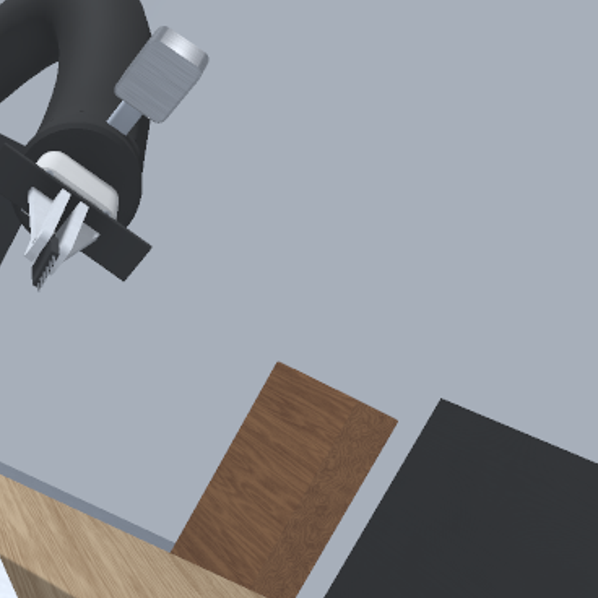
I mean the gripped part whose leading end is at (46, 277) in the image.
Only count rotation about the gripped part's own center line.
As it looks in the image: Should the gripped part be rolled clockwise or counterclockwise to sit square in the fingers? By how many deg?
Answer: clockwise, 8 degrees

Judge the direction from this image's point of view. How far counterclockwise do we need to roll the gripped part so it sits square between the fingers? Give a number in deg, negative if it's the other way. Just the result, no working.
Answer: -8

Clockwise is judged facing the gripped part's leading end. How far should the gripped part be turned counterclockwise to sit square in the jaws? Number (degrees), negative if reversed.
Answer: -8
